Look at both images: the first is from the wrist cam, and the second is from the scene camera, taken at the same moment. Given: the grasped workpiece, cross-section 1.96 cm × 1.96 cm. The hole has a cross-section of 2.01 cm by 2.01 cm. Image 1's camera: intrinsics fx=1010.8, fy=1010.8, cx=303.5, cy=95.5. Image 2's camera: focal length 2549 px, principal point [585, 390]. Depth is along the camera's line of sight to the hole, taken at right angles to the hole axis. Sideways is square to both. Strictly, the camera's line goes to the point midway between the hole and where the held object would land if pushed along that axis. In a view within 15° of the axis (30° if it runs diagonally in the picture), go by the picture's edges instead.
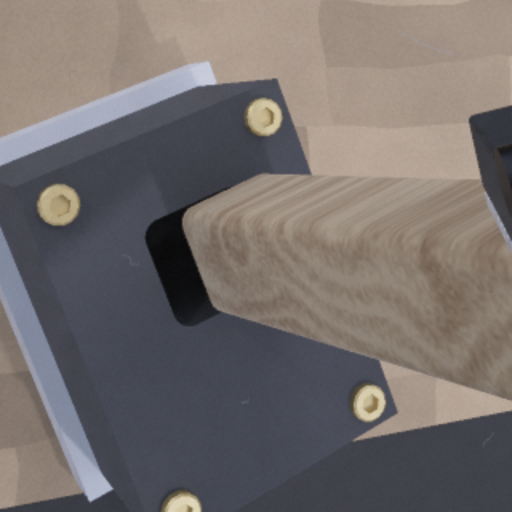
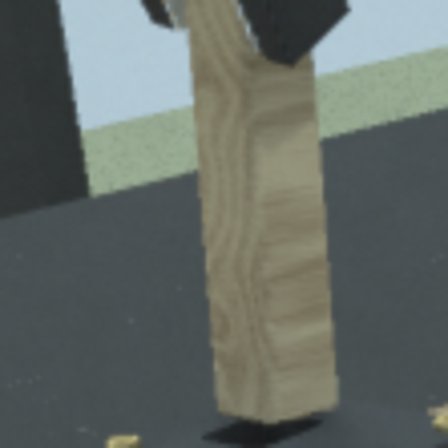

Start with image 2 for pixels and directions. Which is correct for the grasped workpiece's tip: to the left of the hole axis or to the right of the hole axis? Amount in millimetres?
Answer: right, 3.9 mm
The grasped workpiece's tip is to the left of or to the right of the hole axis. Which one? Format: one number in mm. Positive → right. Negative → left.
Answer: 3.9
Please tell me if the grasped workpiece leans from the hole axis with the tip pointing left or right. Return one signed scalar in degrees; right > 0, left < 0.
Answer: -4
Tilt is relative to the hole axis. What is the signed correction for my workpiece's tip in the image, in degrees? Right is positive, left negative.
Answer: 4°
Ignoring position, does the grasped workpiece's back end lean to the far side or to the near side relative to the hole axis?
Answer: far side
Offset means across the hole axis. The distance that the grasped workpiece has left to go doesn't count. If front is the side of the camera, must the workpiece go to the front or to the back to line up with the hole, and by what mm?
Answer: To the front, 4.0 mm.
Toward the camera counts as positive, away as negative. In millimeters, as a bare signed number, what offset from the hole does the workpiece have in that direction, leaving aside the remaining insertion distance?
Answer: -4.0
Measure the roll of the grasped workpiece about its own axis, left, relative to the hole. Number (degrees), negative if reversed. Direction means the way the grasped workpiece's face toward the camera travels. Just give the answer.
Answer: 0
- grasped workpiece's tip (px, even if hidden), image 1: [242, 241]
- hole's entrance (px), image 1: [211, 255]
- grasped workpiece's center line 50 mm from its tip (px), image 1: [407, 267]
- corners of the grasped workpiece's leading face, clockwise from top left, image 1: [181, 215], [267, 174], [300, 265], [217, 310]
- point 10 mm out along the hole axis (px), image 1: [231, 263]
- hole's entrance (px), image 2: [262, 430]
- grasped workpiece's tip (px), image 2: [278, 411]
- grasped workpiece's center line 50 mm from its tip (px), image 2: [260, 177]
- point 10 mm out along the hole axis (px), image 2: [255, 384]
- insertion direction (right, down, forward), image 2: [0.10, 0.95, 0.29]
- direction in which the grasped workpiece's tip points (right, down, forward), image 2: [0.05, 0.97, 0.22]
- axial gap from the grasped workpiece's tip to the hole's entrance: 2.4 mm
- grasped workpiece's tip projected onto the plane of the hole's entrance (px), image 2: [279, 422]
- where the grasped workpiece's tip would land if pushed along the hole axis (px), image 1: [237, 239]
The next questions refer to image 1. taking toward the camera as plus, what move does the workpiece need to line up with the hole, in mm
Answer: +3.8 mm
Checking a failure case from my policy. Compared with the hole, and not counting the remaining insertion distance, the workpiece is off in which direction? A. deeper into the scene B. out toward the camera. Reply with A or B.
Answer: A
